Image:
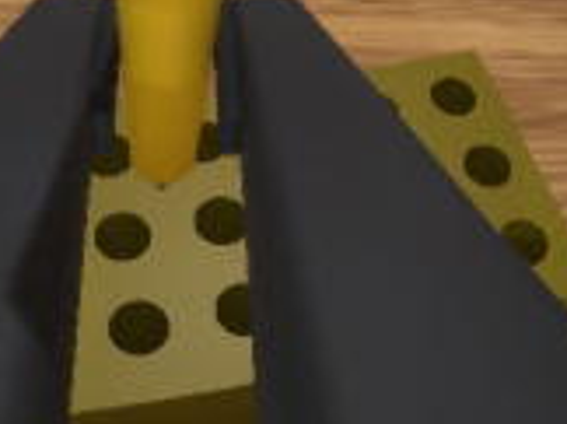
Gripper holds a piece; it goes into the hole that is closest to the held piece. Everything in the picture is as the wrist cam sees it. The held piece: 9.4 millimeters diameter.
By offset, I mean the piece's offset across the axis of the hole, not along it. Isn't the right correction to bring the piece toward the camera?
No
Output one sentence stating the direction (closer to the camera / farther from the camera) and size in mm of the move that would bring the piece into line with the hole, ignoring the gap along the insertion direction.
Move it 2.5 mm farther from the camera.
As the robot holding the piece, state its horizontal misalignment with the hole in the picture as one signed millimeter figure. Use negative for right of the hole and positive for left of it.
-4.6 mm
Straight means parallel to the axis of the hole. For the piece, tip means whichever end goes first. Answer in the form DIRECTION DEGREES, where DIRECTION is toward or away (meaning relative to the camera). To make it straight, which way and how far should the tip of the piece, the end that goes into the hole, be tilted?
toward 18
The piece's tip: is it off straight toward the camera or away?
Away, by 18°.
